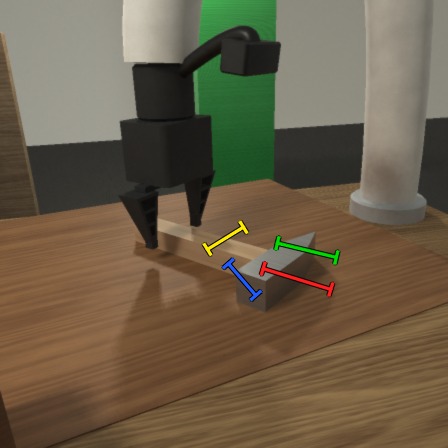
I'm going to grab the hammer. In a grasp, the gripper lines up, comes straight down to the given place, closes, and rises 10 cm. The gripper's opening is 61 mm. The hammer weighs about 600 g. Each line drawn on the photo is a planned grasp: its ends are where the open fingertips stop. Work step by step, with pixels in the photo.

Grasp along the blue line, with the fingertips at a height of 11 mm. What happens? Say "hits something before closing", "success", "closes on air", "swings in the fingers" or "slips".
Open fingertips: [228, 263] and [255, 295]
Way in: a finger hits the hammer at [265, 279].
Answer: hits something before closing
